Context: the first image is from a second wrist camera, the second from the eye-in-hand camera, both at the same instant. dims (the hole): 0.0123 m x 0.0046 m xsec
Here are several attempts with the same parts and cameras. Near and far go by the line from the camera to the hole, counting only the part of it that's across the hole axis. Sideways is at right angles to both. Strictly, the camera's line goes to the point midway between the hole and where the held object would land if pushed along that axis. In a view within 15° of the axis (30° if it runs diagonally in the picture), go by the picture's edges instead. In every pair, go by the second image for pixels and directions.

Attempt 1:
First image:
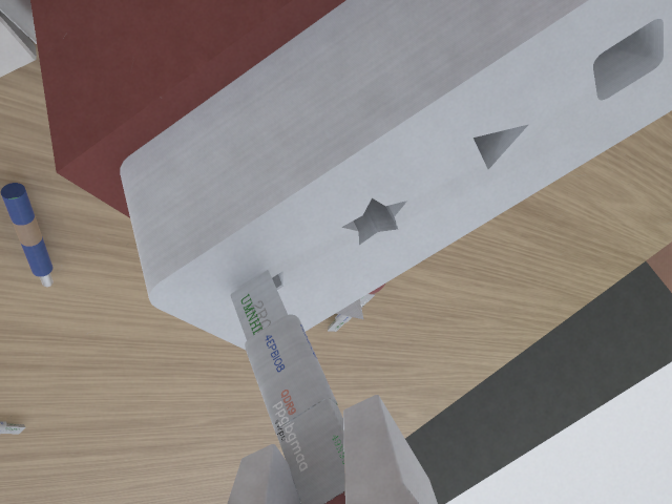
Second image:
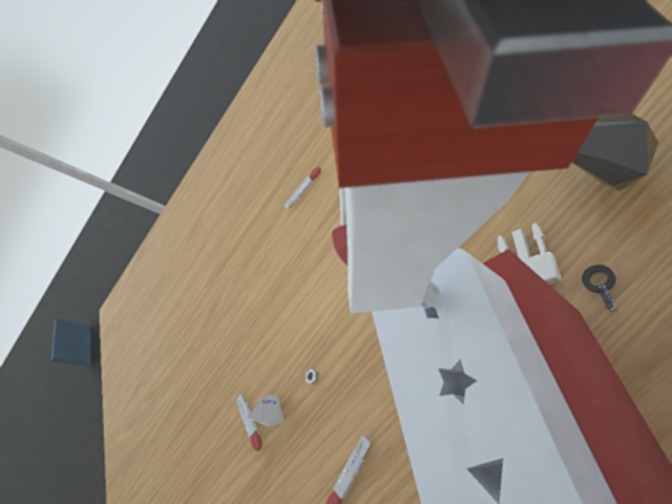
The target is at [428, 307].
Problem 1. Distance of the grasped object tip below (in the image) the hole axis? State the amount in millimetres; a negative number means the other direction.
-4.2
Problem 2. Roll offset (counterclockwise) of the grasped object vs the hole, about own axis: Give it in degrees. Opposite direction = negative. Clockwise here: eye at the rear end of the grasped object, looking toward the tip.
-4
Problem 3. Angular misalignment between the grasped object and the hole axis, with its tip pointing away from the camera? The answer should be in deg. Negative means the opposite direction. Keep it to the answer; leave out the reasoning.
8
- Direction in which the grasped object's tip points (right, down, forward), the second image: [0.56, 0.32, 0.76]

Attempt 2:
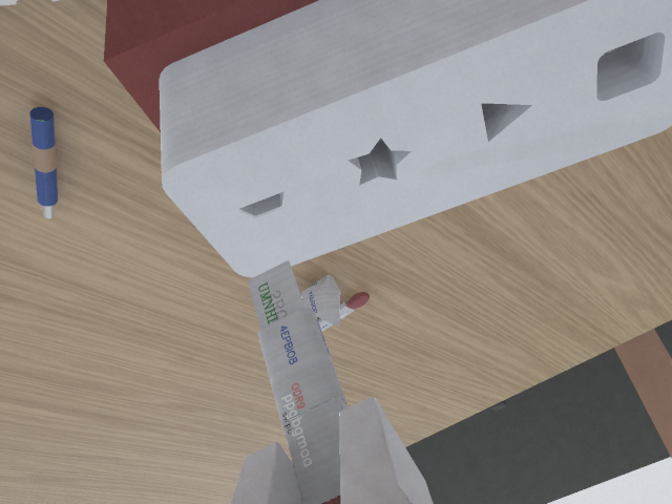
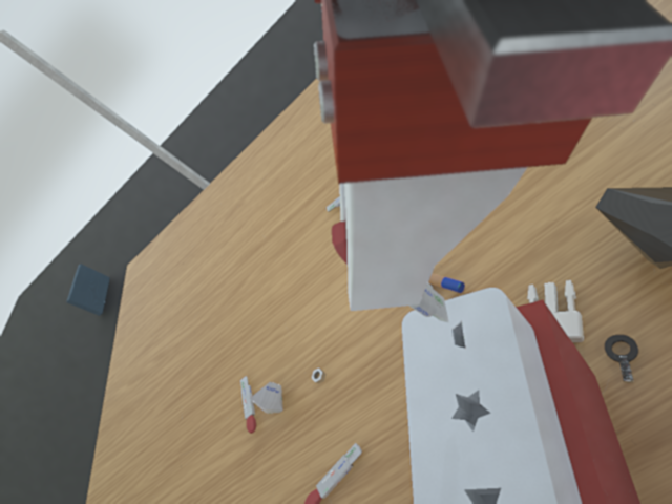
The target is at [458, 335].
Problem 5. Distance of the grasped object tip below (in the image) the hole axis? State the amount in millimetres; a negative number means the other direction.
-3.2
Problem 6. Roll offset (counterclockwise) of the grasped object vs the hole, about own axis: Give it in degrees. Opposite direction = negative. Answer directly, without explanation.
1
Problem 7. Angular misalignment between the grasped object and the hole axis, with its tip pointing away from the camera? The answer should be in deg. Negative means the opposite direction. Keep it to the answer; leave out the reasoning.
7
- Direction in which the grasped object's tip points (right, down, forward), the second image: [0.58, 0.40, 0.71]

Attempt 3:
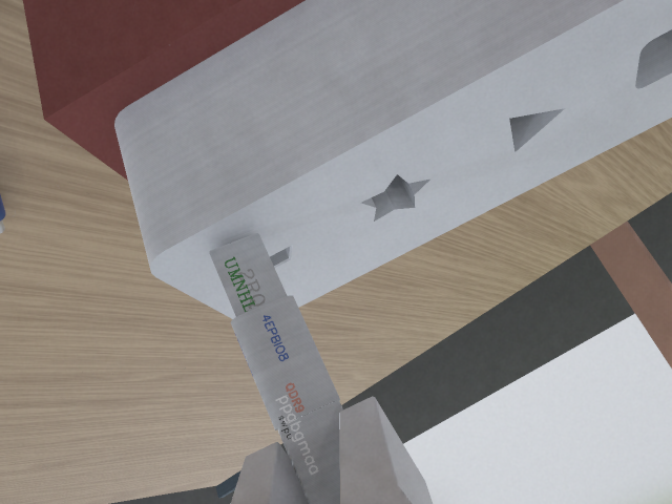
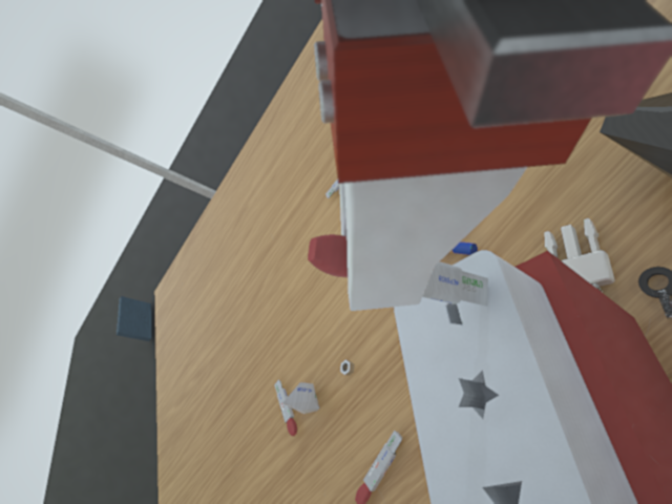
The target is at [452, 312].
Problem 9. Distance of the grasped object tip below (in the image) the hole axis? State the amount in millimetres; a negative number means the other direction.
-11.5
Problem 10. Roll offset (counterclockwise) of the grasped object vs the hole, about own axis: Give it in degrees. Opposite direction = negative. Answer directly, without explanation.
-23
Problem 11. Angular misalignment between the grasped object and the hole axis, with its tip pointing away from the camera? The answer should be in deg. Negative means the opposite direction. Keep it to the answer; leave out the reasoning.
-6
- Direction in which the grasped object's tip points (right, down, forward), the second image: [0.85, 0.22, 0.49]

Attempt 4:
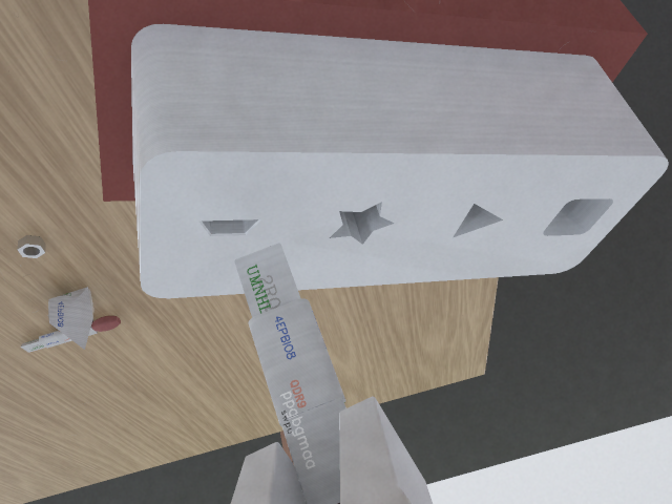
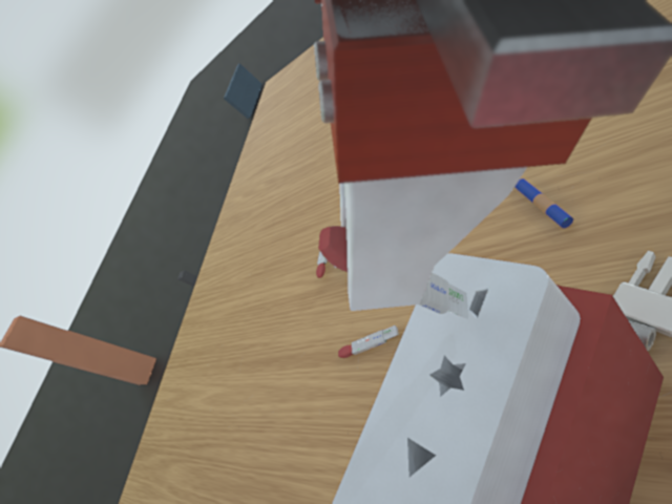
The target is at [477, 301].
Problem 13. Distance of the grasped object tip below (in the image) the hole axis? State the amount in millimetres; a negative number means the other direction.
4.8
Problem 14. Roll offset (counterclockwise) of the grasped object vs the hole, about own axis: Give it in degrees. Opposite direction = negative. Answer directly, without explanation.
23
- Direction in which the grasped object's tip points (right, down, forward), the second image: [0.72, 0.34, 0.61]
